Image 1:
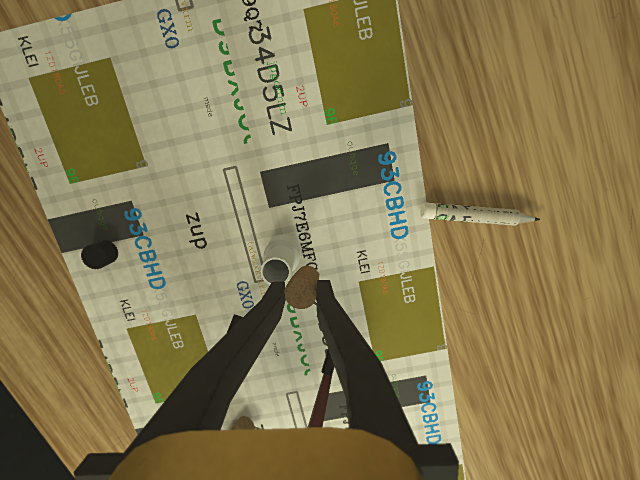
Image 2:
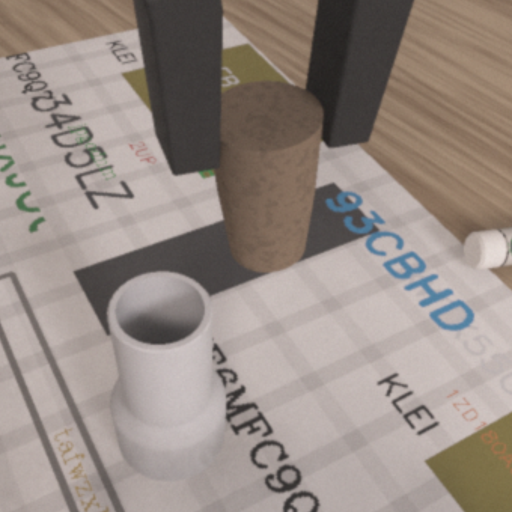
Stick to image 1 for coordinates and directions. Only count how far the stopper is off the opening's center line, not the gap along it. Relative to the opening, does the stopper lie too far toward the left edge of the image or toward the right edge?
It lies too far toward the right edge.
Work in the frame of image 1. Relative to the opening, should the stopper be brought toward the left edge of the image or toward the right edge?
It should be brought toward the left edge.
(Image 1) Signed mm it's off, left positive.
-22.5 mm
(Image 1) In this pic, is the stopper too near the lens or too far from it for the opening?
Too near
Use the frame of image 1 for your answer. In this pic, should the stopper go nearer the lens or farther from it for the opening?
Farther
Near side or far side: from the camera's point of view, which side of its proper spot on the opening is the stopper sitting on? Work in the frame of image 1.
Near side
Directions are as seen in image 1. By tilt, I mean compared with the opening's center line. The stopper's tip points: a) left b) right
b
